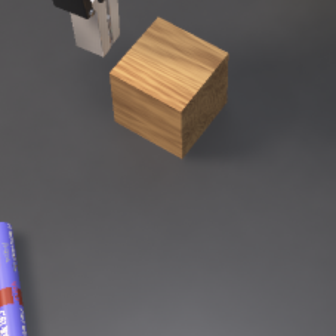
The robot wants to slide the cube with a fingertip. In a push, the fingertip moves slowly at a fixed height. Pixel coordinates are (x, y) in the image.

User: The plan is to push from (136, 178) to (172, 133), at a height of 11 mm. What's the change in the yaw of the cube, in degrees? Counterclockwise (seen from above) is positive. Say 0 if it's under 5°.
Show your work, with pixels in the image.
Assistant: In the image, it goes mostly up.
The center of mass is at (170, 88). Projected to the push's height, it's at (170, 102).
The push's line passes right of the center of mass.
Pushing up, right of the center of mass, turns it counterclockwise.
Answer: 15
